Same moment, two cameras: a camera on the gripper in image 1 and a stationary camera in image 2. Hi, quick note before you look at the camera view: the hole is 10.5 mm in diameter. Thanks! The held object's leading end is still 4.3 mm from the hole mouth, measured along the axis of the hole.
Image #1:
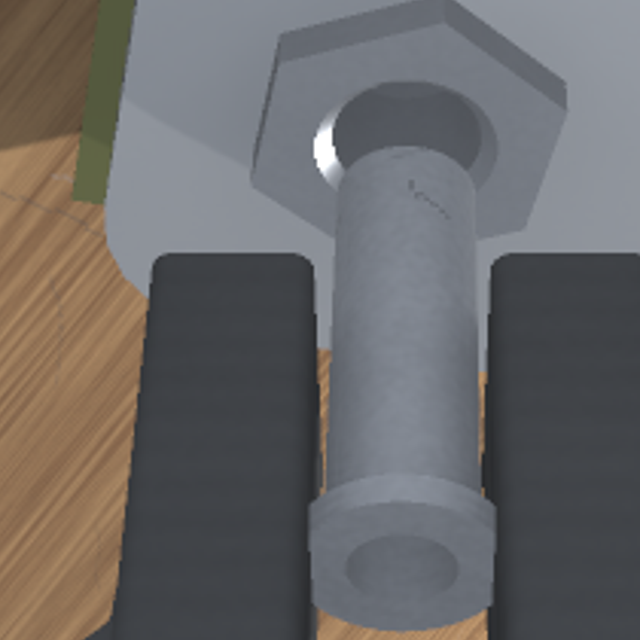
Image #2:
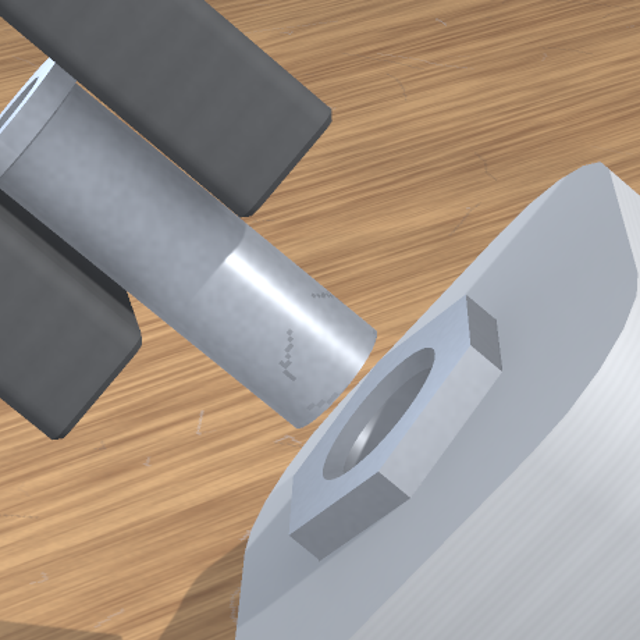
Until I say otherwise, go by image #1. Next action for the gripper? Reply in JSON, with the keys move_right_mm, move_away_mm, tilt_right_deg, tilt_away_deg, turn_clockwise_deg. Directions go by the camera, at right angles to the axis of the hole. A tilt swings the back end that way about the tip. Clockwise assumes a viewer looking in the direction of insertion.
{"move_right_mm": 0.0, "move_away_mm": -0.4, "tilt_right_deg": 0, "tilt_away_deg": 0, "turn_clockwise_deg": 0}
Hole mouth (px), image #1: [406, 149]
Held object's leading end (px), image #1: [406, 197]
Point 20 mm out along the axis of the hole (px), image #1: [405, 365]
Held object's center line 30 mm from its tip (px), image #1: [402, 552]
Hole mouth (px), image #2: [378, 413]
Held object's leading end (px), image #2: [335, 378]
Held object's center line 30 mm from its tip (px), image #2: [22, 123]
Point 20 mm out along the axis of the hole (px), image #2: [174, 245]
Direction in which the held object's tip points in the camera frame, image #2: [0.77, 0.62, 0.19]
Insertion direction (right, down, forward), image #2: [0.76, 0.62, 0.19]
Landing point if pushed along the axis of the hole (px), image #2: [379, 414]
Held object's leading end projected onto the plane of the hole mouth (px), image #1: [406, 154]
